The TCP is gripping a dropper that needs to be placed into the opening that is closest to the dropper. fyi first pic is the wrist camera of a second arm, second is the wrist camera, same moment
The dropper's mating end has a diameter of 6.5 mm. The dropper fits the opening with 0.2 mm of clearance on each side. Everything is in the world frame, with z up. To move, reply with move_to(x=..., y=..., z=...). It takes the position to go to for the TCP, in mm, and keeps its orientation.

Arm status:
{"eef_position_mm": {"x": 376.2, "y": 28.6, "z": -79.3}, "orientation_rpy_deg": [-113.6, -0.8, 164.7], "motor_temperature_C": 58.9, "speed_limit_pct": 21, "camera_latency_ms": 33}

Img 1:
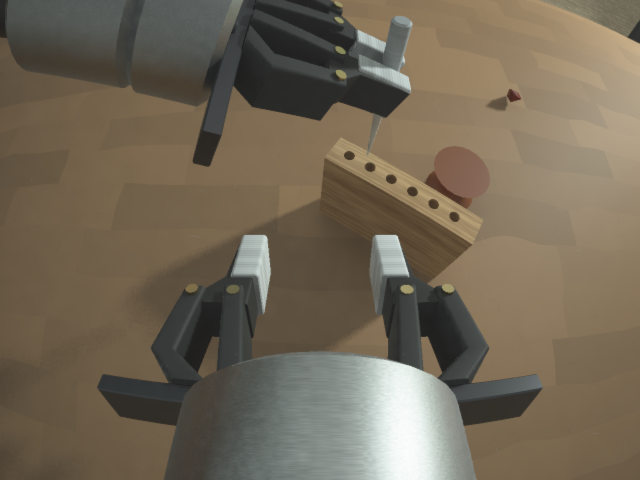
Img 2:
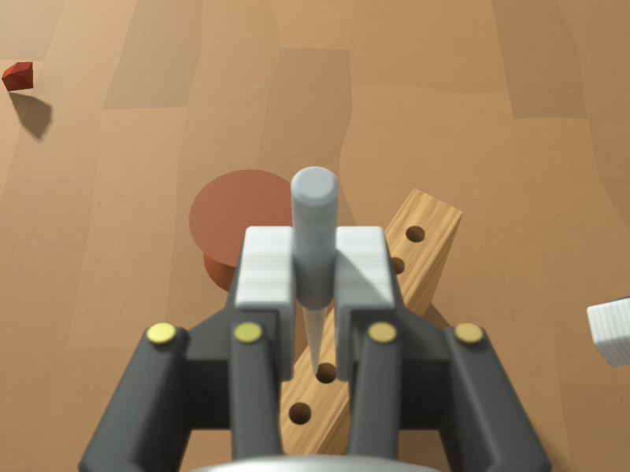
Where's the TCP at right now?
{"x": 376.2, "y": 28.6, "z": -79.3}
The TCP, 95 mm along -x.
move_to(x=281.2, y=28.6, z=-79.3)
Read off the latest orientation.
[-113.6, -0.8, 164.7]
